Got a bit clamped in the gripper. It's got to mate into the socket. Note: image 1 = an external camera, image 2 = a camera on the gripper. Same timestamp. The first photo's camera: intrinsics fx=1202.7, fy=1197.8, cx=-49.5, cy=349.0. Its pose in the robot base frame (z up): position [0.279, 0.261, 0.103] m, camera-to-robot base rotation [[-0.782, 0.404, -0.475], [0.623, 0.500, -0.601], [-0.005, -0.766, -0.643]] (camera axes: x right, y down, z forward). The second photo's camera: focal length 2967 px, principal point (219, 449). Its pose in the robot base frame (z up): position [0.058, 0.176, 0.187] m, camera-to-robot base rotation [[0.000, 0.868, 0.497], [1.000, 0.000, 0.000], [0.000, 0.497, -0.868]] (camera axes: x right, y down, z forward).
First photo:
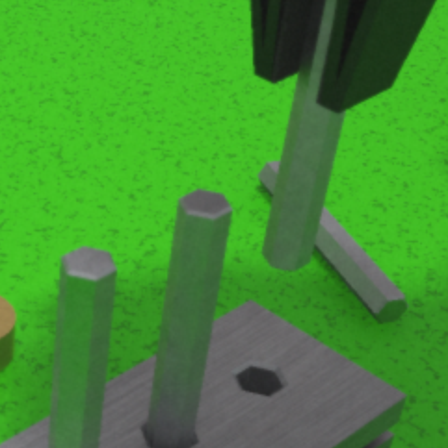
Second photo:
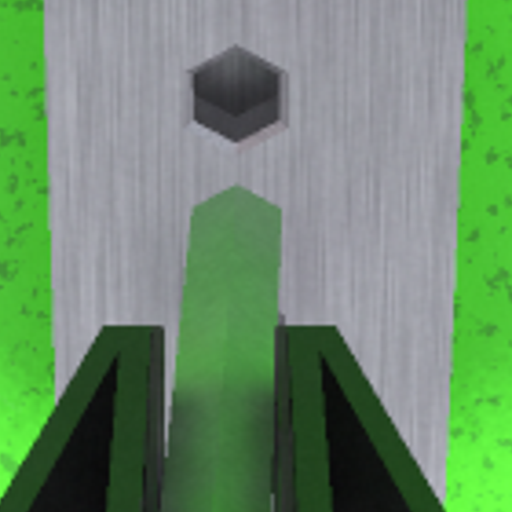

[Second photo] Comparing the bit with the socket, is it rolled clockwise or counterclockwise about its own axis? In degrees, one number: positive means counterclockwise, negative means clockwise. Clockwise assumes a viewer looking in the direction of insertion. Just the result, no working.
0

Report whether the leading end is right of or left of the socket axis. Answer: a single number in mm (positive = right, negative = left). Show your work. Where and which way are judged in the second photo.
Leading end at (236, 229), socket at (236, 101)
Gap along the axis ≈ 23.4 mm
Pushed straight in, it lands at (235, 99)
Its miss has a component of 1.1 px left
Scale that way ≈ 12.89 px/mm
Offset = 1.1 / 12.89 = 0.1 mm
Answer: -0.1

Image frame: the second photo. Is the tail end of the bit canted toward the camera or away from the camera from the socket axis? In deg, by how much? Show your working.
Leading end at (236, 229)
30 mm back along its center line: (224, 414)
If it were straight, that would be at (239, 439)
The difference has a component of 24.6 px toward the camera
At about 14.11 px/mm, that's 24.6 / 14.11 = 1.7 mm
Its tail end leans asin(1.7 / 30) = 3° that way, so its leading end points away from the camera
Answer: toward, 3°

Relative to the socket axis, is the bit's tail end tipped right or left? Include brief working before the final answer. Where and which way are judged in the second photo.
Leading end at (236, 229)
30 mm back along its center line: (224, 414)
If it were straight, that would be at (239, 439)
The difference has a component of 14.7 px left
At about 16.19 px/mm, that's 14.7 / 16.19 = 0.9 mm
Its tail end leans asin(0.9 / 30) = 2° that way, so its leading end points right
Answer: left

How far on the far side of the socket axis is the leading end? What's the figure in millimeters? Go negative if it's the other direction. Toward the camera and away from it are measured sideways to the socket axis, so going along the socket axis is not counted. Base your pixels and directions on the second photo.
-0.2

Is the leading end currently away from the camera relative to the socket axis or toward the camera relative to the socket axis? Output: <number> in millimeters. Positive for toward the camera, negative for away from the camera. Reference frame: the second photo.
0.2

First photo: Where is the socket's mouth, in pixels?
(259, 377)

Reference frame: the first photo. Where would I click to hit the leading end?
(284, 260)

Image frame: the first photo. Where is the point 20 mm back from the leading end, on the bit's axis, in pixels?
(311, 140)

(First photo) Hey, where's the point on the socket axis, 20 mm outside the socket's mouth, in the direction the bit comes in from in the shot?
(280, 279)

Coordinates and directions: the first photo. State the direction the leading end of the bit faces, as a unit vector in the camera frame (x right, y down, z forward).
[-0.02, 0.80, 0.60]

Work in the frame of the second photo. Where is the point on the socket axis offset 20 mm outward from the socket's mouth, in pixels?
(237, 211)

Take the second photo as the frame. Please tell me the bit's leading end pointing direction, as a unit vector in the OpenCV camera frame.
[0.03, -0.45, 0.89]

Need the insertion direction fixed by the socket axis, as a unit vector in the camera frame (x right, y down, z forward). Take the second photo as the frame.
[0.00, -0.50, 0.87]

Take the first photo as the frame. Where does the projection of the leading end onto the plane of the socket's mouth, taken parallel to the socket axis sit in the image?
(259, 377)

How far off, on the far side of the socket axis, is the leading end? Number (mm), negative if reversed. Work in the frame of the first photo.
0.2
